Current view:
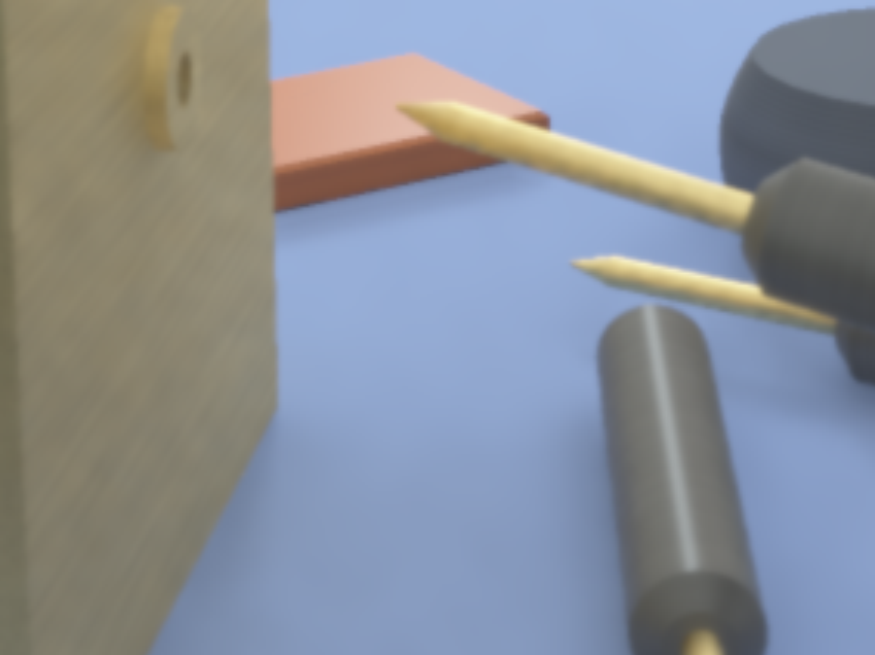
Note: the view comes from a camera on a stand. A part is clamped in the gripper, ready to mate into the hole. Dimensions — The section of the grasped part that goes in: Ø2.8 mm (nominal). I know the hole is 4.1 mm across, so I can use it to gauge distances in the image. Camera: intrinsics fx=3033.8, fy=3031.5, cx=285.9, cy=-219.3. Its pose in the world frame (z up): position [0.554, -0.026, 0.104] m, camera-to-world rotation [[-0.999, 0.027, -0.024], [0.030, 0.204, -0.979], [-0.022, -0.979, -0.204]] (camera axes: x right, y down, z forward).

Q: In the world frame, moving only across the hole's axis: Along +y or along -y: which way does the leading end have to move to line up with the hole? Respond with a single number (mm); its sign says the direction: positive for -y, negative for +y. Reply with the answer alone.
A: -2.7

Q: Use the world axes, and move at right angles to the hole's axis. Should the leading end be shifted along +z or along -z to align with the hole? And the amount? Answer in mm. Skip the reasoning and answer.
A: +z, 2.1 mm

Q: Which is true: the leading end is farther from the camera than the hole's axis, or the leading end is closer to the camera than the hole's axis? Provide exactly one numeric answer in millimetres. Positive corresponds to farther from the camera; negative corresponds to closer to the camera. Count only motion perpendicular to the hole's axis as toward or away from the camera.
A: +3.3

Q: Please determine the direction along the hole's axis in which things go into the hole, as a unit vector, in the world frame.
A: [0.97, -0.24, 0.00]

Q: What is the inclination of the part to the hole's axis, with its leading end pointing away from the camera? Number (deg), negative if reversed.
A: +13.1

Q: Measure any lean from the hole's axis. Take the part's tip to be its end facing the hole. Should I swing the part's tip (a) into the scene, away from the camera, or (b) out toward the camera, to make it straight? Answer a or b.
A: b

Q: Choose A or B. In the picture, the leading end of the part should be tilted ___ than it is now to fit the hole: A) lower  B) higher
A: A

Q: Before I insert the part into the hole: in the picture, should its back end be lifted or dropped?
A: Lifted

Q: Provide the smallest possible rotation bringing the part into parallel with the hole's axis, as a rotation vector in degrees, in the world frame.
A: [2, 9, 16]
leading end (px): [396, 105]
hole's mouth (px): [184, 79]
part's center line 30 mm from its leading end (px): [798, 232]
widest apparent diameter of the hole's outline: 59 px
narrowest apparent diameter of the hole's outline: 14 px
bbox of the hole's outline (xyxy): [177, 50, 191, 108]
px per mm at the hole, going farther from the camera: 3.4
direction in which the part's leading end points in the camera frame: [-0.87, -0.23, 0.44]
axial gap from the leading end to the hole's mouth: 14.6 mm
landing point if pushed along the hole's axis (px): [194, 96]
